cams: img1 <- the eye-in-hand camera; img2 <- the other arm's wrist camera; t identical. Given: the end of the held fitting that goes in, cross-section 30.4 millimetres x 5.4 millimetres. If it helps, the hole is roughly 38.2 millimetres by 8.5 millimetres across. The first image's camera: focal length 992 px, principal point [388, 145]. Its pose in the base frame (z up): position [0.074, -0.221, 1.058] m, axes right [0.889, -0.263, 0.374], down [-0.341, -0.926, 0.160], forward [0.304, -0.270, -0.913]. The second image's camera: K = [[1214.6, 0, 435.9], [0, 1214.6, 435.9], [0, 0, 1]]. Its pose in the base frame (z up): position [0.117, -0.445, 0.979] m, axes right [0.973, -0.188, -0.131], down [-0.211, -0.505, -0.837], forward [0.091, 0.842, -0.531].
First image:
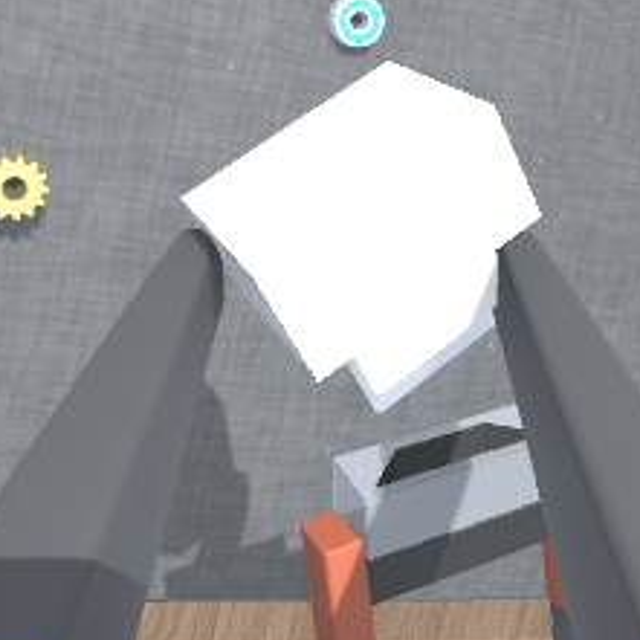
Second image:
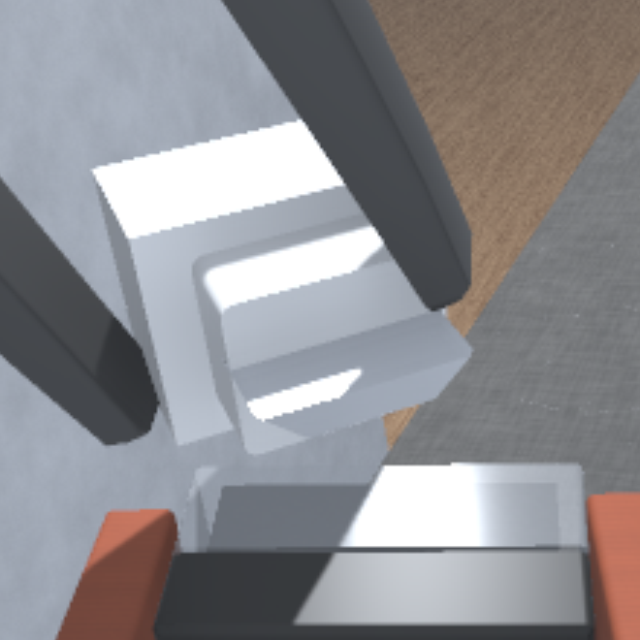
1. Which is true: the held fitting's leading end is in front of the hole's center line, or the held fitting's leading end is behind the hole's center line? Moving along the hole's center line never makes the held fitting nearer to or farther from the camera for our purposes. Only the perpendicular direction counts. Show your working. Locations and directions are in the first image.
The first image: leading end at [437, 357], hole at [452, 447]
The second image: leading end at [371, 402], hole at [391, 510]
Let g be the gap along the axis, d the offset away from the first image's camera, and s the offset to the right in the first image
s ≈ -3.5 mm
In the first image it looks 15.6 mm out along the axis: 0.82 g + 0.57 d + 0.01 s = 15.6
In the second image it looks 13.6 mm out along the axis: 0.7 g - 0.55 d + 0.45 s = 13.6
Solving: g = 20.3 mm, d = -1.8 mm
So: In front
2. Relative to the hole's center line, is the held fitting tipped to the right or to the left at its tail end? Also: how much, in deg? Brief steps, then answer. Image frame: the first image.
Leading end at [437, 357]
30 mm back along its center line: [372, 235]
If it were straight, that would be at [442, 205]
The difference has a component of 68.2 px to the left
At about 5.8 px/mm, that's 68.2 / 5.8 = 11.8 mm
Its tail end leans asin(11.8 / 30) = 23° that way, so its leading end points to the right
So: 23° left
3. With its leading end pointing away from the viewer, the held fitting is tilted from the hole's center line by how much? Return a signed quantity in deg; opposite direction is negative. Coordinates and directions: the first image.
14
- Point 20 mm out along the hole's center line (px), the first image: [456, 355]
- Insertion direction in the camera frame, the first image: [-0.01, 0.95, 0.31]
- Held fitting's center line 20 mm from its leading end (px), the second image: [317, 325]
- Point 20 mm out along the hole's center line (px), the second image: [401, 402]
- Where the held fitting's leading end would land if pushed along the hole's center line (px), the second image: [358, 512]
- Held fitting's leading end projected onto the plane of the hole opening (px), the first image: [434, 451]
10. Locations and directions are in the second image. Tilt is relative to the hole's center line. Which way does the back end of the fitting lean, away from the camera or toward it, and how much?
Away from the camera, 5 degrees.
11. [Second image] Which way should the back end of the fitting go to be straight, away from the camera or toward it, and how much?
Toward the camera, 5 degrees.
